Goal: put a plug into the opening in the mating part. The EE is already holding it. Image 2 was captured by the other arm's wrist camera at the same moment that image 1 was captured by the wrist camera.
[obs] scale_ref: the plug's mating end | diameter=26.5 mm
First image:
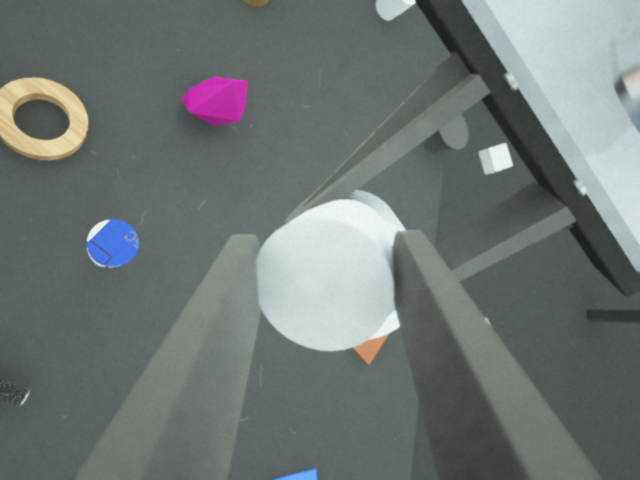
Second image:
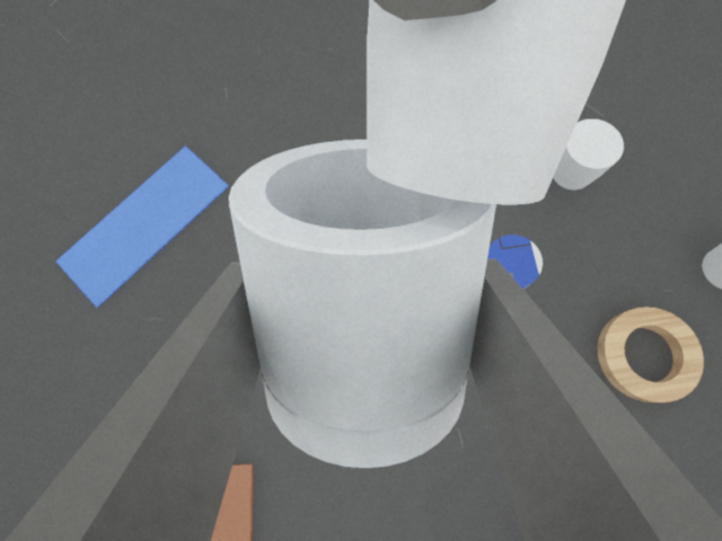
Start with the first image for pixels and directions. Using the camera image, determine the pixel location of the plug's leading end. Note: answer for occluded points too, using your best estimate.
[346, 242]
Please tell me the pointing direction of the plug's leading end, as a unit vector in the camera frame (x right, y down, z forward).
[0.23, -0.29, 0.93]
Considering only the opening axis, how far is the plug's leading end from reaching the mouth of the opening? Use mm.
3 mm
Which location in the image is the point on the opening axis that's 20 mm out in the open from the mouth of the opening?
[365, 315]
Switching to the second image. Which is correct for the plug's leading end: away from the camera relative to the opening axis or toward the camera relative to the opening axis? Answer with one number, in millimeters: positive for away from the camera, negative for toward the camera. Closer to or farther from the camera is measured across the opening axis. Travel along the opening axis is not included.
-4
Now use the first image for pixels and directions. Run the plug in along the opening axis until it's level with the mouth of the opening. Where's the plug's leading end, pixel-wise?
[345, 239]
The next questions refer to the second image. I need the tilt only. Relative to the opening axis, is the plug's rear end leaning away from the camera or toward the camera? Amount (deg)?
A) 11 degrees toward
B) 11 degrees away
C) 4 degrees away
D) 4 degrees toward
B
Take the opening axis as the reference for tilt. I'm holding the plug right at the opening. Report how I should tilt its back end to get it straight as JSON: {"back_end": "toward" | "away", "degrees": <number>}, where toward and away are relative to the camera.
{"back_end": "toward", "degrees": 11}
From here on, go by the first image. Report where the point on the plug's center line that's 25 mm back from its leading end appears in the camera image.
[326, 277]
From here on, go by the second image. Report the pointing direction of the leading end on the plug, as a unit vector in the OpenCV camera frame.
[-0.12, 0.90, 0.41]
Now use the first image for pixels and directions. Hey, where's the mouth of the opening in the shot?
[358, 281]
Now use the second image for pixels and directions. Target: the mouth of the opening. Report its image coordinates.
[362, 182]
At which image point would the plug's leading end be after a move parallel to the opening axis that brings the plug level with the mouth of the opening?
[451, 195]
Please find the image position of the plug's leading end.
[453, 177]
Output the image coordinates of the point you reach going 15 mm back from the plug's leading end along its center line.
[480, 50]
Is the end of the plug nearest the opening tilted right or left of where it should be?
left
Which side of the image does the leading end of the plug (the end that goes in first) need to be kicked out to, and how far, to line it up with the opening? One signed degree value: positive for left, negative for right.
-7°
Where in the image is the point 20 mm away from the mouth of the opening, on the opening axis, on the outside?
[360, 24]
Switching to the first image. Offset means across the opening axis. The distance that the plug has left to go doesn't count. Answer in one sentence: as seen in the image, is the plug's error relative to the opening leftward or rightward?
Its error is leftward.
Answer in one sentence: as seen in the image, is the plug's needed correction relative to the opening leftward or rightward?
Its needed correction is rightward.
